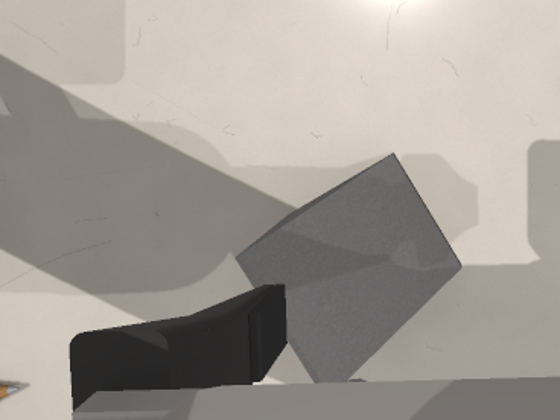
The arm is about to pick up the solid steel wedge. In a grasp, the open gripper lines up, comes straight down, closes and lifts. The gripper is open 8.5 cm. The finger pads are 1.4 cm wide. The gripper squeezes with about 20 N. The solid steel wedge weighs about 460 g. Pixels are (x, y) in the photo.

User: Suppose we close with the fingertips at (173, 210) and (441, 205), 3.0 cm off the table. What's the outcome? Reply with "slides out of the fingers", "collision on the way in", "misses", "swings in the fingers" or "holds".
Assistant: slides out of the fingers
